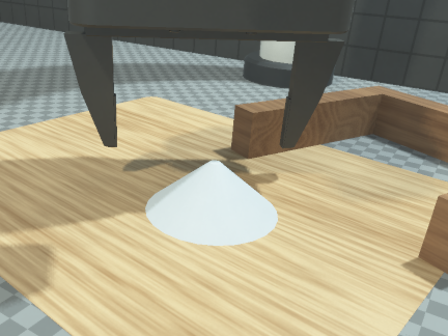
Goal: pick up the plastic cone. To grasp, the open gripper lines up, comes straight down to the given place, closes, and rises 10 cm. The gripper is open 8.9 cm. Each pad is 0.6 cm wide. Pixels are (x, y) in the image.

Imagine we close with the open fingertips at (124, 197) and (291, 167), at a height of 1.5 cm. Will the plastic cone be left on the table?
Yes
